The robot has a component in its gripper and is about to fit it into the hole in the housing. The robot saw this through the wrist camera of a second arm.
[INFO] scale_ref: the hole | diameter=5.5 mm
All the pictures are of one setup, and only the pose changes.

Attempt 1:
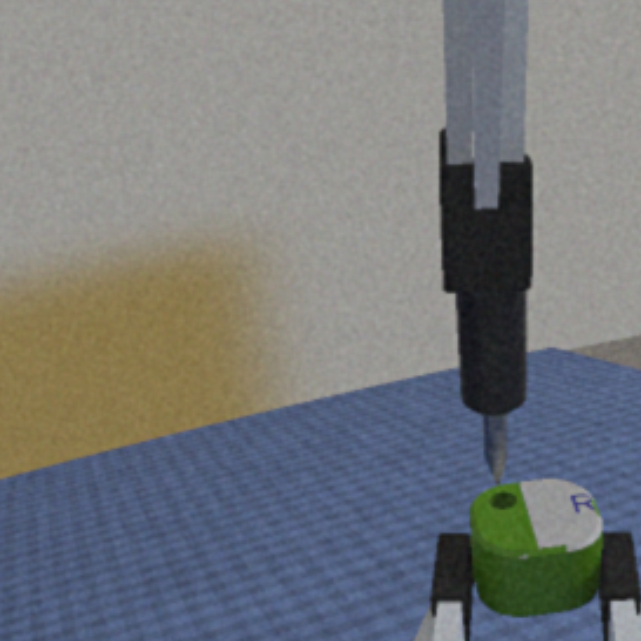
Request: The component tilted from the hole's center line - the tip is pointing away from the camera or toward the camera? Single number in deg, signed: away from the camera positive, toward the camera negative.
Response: +3
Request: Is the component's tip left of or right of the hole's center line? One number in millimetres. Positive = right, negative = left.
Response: -1.0
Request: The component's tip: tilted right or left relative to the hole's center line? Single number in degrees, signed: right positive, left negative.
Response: 0
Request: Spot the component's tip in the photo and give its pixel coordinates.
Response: [497, 484]
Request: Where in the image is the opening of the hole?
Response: [503, 500]

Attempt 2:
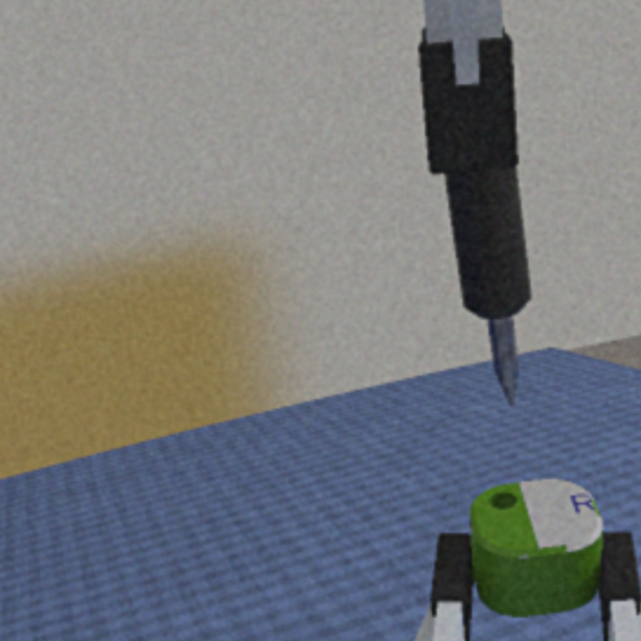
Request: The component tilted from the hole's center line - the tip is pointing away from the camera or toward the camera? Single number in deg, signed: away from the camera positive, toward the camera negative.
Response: -5
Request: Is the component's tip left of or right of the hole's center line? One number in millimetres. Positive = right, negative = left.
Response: +2.0
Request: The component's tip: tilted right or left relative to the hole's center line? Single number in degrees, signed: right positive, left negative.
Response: +7
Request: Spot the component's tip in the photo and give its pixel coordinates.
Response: [512, 405]
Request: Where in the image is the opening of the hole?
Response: [503, 500]

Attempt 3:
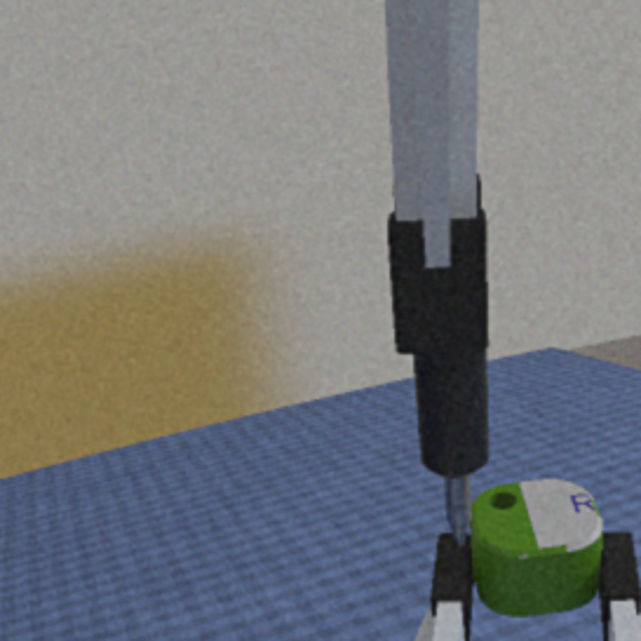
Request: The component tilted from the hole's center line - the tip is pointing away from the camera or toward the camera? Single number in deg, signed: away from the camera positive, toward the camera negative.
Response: 0
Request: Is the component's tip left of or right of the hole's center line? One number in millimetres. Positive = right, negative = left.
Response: -8.4
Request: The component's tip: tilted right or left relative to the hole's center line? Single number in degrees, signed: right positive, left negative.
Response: 0
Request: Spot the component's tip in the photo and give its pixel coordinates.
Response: [460, 546]
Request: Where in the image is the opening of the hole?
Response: [503, 500]

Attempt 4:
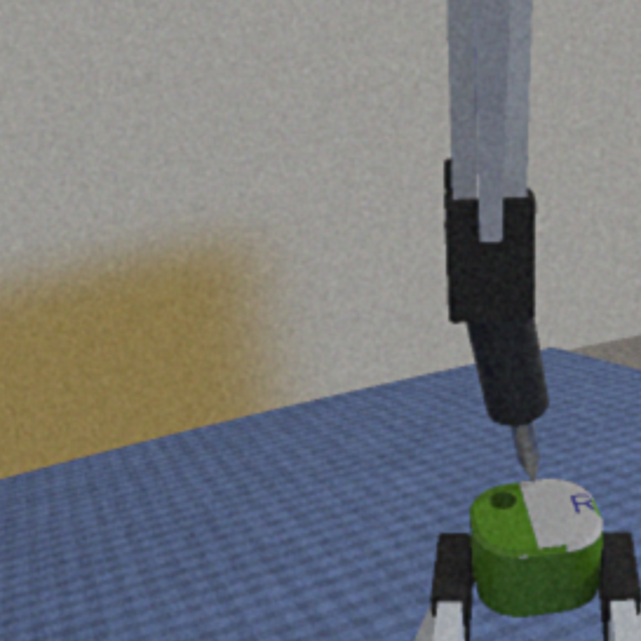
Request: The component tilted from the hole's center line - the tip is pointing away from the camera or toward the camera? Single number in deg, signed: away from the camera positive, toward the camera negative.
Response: +9
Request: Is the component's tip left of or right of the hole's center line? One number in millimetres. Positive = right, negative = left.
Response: +6.1
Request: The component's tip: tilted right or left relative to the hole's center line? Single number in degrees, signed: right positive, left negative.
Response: +9
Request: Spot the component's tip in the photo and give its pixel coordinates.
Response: [533, 481]
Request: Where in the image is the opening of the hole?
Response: [503, 500]
